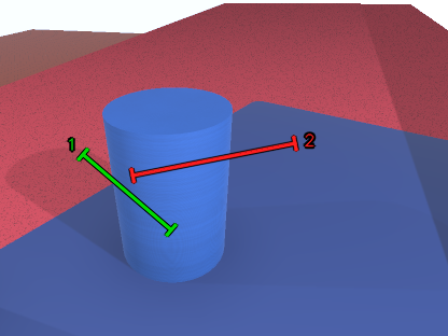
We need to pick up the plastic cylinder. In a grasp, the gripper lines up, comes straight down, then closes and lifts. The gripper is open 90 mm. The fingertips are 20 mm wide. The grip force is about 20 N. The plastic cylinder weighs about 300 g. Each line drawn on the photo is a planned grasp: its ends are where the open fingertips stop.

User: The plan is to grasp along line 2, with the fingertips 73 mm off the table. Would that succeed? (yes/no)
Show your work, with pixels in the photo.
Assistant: Open fingertips: (132, 175) and (295, 143)
Way in: a finger hits the plastic cylinder at (114, 127).
Answer: no
